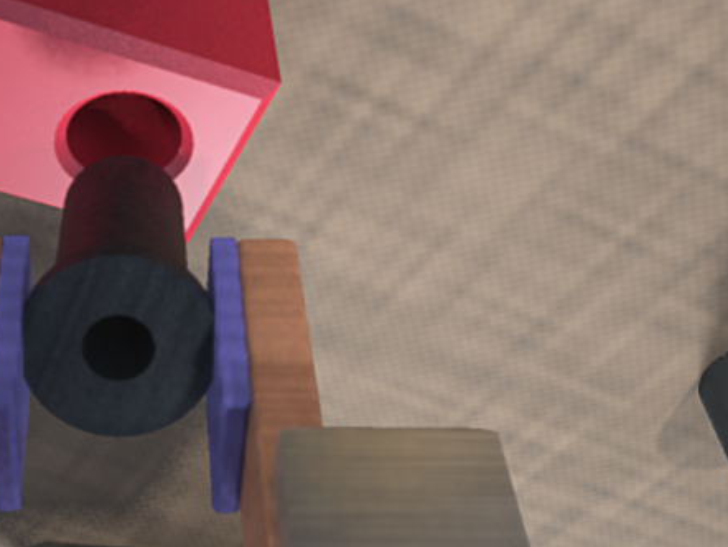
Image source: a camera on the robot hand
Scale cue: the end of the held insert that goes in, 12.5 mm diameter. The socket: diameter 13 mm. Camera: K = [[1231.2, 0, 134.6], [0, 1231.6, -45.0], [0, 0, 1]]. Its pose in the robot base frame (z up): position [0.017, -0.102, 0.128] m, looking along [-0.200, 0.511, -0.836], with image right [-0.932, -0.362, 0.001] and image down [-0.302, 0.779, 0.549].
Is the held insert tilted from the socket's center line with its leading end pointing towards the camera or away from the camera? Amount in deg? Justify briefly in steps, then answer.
Leading end at (123, 211)
20 mm back along its center line: (119, 311)
If it were straight, that would be at (121, 372)
The difference has a component of 50.1 px towards the camera
At about 7.48 px/mm, that's 50.1 / 7.48 = 6.7 mm
Its back end leans asin(6.7 / 20) = 20° that way, so its leading end points away from the camera
So: away, 20 deg
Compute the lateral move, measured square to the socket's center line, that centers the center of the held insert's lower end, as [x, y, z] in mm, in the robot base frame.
[0.0, 0.1, 0.0]
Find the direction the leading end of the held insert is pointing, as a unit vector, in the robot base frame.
[-0.13, 0.31, -0.94]
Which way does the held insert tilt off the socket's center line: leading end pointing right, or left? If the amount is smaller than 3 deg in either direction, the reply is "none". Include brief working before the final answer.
Leading end at (123, 211)
20 mm back along its center line: (119, 311)
If it were straight, that would be at (121, 372)
The difference has a component of 2.6 px left
At about 11.26 px/mm, that's 2.6 / 11.26 = 0.2 mm
Its back end leans asin(0.2 / 20) = 1° that way, so its leading end points right
So: none
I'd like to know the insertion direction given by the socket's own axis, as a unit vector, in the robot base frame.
[0.00, 0.00, -1.00]
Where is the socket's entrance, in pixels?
(123, 144)
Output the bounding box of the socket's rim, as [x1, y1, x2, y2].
[65, 99, 182, 187]
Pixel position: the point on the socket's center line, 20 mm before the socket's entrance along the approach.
(122, 284)
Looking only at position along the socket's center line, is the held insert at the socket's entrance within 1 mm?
no
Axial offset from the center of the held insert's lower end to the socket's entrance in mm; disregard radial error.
10.3 mm
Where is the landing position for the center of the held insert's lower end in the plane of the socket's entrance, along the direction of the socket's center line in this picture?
(124, 143)
